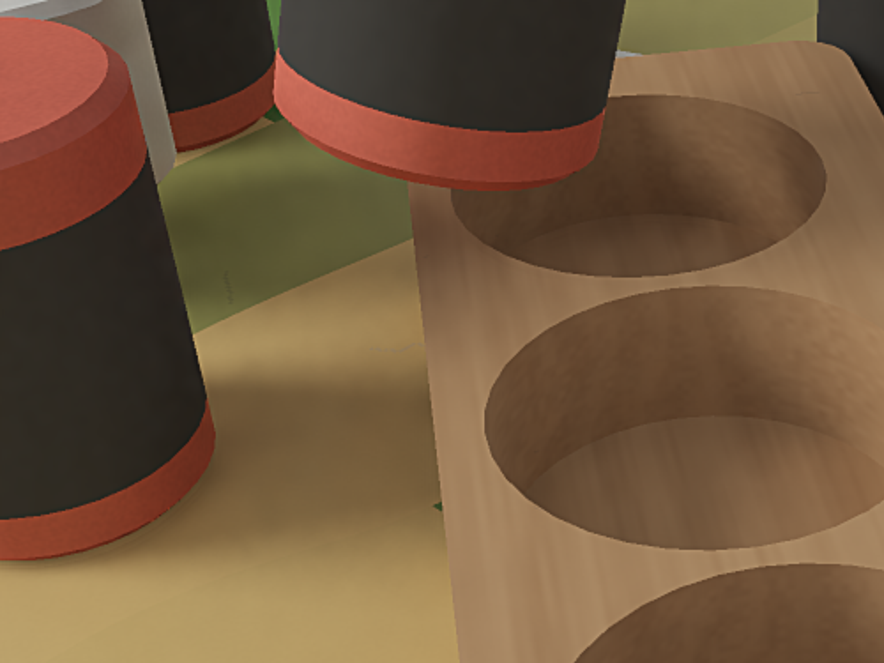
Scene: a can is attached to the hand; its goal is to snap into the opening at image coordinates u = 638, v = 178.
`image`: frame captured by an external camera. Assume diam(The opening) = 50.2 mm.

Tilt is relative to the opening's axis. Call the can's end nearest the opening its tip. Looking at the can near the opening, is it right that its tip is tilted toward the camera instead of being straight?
Yes

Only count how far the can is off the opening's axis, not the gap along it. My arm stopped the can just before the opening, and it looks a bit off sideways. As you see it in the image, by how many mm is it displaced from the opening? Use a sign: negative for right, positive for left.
+26 mm

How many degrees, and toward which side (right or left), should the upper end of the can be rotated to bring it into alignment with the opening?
14.1° to the left

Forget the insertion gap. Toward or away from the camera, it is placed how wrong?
Too much toward the camera
